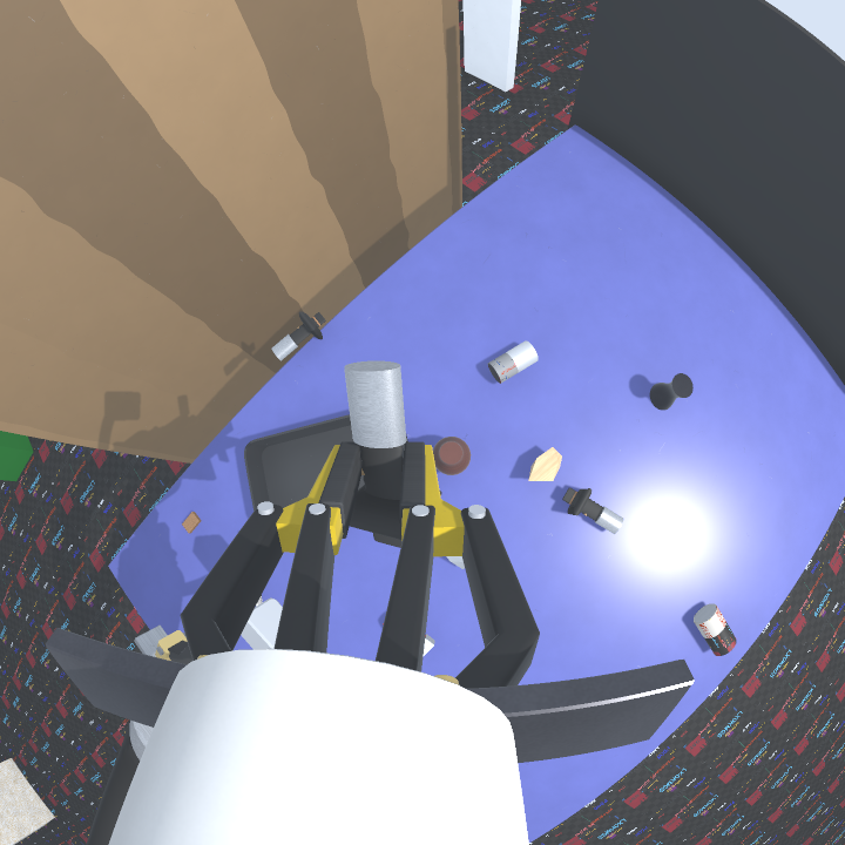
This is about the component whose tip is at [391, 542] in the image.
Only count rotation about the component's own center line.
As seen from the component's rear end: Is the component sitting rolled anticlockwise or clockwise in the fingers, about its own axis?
clockwise
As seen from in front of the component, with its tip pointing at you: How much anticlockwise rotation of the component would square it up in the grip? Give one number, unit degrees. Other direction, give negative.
-26
